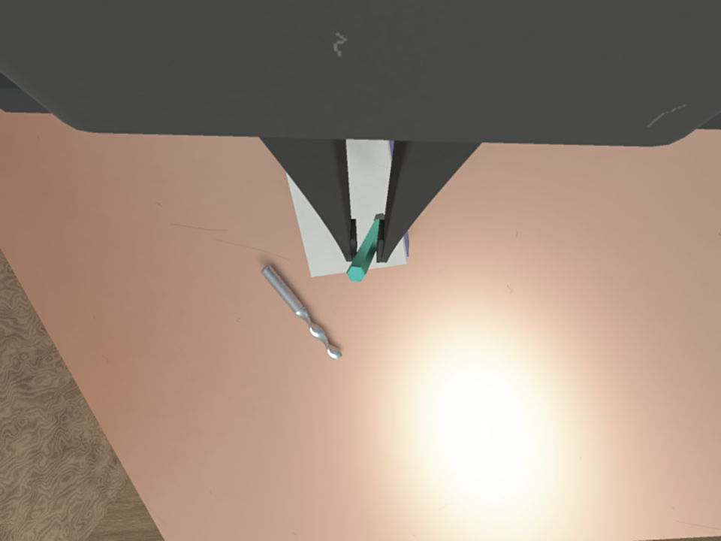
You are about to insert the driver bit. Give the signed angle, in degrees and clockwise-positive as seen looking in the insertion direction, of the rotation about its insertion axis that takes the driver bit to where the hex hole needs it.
-13°
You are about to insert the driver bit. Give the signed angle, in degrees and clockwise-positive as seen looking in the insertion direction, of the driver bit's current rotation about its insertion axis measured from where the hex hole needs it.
+13°
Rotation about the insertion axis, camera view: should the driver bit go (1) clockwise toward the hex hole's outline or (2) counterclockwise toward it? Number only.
2
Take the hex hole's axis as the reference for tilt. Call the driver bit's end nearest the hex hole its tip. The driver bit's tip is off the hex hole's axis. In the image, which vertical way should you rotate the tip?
Down
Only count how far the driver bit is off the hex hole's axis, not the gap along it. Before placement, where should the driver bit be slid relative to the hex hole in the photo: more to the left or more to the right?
It should be slid more to the left.
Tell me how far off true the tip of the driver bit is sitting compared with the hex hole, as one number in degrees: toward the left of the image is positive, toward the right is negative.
-4°
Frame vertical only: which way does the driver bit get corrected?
Toward the bottom
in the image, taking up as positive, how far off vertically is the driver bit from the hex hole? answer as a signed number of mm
+3 mm
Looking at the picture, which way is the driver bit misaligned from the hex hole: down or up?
Up
